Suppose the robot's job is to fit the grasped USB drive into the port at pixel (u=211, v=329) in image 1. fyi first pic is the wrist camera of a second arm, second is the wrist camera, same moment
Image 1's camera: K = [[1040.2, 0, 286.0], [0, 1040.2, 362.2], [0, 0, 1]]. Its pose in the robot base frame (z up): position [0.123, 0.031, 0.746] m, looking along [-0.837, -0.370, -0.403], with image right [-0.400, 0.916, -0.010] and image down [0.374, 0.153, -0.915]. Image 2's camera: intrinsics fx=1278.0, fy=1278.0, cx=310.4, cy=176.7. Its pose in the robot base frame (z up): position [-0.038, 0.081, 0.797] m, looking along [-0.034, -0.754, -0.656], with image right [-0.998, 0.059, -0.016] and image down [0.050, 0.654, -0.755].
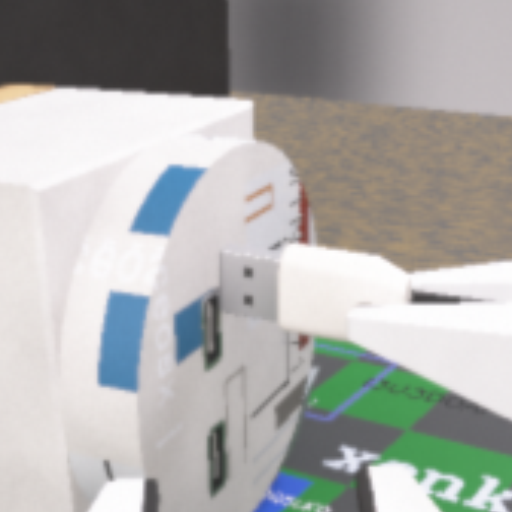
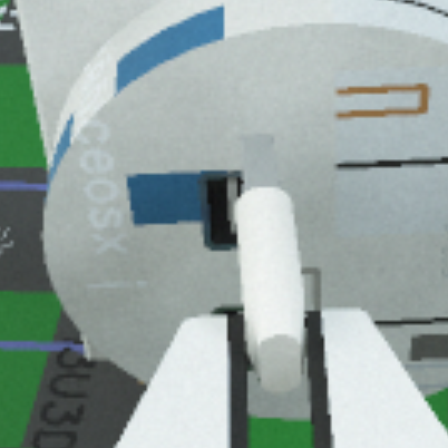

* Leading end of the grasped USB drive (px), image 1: (224, 277)
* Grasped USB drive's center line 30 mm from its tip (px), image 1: (382, 303)
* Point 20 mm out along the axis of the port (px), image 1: (313, 345)
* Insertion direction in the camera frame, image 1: [-0.92, -0.15, 0.37]
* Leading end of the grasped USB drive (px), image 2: (257, 166)
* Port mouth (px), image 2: (227, 211)
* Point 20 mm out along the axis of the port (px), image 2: (228, 316)
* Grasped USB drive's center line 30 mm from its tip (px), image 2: (276, 336)
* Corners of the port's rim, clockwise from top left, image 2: (205, 178), (243, 176), (247, 243), (211, 245)
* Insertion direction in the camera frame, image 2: [-0.06, -0.65, 0.75]
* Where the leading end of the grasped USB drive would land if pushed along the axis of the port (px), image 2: (257, 163)
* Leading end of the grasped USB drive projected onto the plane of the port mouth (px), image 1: (221, 277)

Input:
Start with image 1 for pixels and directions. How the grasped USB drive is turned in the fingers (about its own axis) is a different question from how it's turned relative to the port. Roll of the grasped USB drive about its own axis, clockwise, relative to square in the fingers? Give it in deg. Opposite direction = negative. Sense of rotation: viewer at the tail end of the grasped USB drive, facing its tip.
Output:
0

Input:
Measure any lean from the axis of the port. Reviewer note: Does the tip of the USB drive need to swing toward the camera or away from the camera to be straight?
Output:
The tip needs to swing 3° away from the camera.

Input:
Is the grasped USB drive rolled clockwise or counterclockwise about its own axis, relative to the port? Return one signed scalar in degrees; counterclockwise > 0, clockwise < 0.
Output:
0

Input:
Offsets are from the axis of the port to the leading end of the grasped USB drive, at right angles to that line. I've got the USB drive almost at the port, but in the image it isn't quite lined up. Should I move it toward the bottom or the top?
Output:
bottom

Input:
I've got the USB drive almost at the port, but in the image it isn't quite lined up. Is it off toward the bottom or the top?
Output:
top

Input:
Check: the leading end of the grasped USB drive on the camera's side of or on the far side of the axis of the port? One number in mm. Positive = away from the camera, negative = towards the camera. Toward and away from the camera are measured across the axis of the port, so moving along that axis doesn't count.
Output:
1

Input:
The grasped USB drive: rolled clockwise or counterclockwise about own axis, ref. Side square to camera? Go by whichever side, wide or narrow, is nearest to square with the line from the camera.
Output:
Counterclockwise
